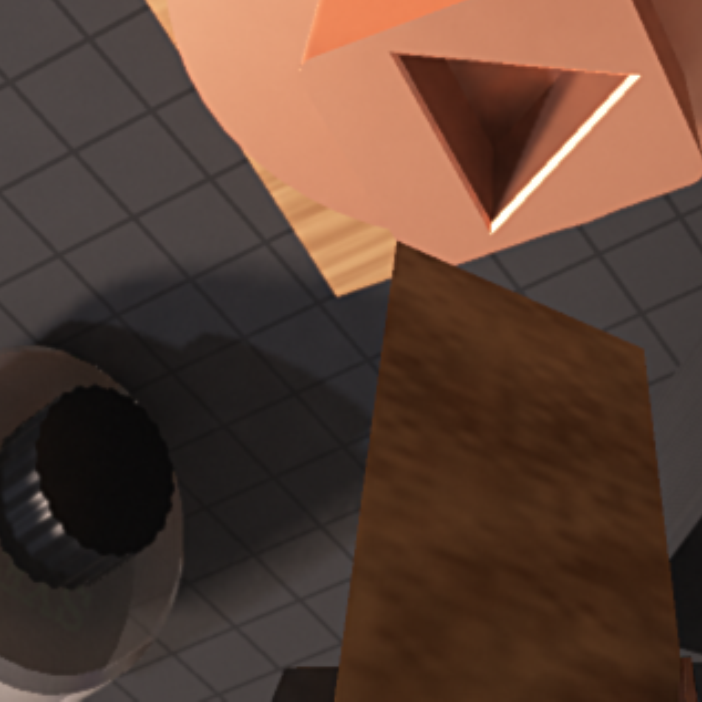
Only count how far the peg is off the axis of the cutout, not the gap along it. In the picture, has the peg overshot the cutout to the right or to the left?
It has overshot to the left.

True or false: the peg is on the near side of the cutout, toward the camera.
False

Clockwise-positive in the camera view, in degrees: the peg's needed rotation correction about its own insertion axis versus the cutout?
-23°

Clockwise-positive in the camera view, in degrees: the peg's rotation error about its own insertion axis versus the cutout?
23°
